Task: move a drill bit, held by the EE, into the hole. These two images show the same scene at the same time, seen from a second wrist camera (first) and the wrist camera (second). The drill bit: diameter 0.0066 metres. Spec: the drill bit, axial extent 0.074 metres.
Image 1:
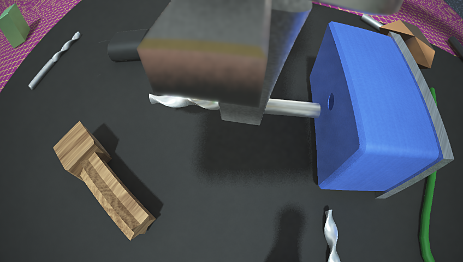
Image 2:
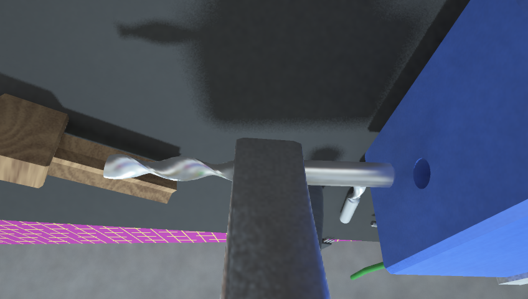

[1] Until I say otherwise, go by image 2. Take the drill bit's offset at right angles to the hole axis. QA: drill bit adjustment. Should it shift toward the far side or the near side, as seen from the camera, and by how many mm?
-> Near side, 5 mm
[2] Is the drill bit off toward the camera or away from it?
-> away
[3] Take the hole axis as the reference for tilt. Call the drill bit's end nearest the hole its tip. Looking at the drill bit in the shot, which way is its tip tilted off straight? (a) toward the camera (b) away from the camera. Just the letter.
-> a
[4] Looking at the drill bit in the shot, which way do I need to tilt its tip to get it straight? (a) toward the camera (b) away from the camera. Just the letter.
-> b
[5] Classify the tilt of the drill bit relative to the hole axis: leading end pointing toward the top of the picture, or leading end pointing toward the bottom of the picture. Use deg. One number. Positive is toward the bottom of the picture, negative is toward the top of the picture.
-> -1
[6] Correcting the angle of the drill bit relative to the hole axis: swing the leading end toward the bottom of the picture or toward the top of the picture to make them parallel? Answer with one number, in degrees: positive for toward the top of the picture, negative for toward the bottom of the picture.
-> -1
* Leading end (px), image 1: (319, 110)
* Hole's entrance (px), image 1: (330, 102)
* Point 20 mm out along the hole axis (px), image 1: (287, 96)
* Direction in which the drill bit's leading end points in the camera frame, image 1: [1.00, 0.08, -0.06]
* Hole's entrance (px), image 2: (421, 173)
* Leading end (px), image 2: (390, 175)
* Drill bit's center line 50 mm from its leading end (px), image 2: (201, 169)
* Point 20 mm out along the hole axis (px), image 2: (343, 169)
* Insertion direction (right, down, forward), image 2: [1.00, 0.05, 0.06]
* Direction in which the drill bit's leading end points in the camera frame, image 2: [1.00, 0.03, 0.03]
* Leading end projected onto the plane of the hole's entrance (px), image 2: (411, 176)
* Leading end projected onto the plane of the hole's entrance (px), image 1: (330, 112)
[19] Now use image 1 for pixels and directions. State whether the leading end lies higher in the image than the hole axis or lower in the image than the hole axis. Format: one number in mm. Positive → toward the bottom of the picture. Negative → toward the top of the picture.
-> 5
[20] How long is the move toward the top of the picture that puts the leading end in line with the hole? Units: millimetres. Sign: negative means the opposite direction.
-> 5
